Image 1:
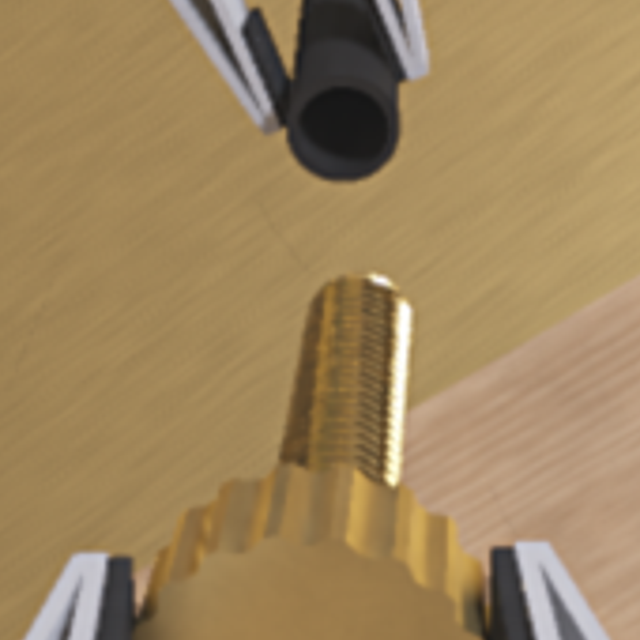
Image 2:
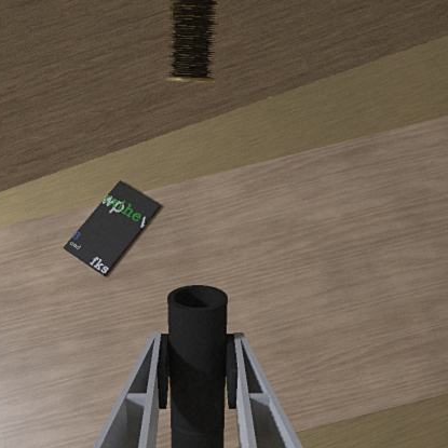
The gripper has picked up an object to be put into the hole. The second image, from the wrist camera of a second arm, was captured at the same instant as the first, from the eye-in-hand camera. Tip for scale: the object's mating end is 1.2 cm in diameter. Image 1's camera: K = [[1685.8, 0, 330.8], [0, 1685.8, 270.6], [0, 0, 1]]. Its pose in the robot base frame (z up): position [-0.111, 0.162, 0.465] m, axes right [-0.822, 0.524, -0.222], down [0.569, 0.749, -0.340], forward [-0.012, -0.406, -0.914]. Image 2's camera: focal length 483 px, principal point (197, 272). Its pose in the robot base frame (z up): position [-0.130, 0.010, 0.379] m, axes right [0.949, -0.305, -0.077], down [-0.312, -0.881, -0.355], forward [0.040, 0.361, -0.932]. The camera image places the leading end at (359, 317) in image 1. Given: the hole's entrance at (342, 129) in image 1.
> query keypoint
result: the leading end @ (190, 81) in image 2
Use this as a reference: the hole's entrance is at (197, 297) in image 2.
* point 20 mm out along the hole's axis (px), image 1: (340, 184)
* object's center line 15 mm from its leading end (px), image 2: (193, 8)
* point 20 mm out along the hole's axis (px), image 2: (197, 226)
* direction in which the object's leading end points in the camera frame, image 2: [-0.05, 0.91, 0.40]
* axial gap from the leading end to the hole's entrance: 0.0544 m
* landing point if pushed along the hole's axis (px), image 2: (191, 293)
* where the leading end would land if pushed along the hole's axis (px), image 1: (361, 141)
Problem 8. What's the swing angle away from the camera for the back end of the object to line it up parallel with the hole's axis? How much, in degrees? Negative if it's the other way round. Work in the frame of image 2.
1.5
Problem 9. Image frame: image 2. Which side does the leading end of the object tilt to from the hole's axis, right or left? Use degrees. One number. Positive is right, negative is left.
-2.9
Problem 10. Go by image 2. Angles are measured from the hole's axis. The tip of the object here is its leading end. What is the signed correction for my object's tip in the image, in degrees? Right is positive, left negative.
2.9°
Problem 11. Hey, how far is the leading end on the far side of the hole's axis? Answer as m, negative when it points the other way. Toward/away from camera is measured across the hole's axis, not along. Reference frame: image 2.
0.0026
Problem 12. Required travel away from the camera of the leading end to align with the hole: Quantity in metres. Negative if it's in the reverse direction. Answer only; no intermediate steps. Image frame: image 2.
-0.0026
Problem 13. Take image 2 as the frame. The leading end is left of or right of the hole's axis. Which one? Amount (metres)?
left, 0.0017 m
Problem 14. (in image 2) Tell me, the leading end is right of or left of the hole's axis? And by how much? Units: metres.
left, 0.0017 m
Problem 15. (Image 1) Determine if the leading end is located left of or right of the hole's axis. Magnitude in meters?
right, 0.0026 m
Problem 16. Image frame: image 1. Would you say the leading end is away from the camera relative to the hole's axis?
yes
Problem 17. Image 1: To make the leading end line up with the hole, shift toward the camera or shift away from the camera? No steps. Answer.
toward
